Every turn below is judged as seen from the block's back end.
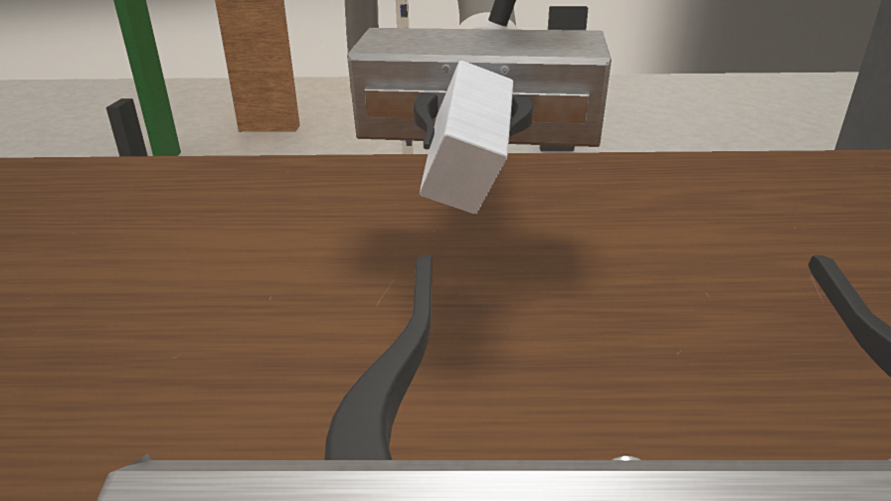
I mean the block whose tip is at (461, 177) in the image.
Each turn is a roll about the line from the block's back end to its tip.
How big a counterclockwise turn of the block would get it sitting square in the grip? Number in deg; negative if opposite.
-21.8
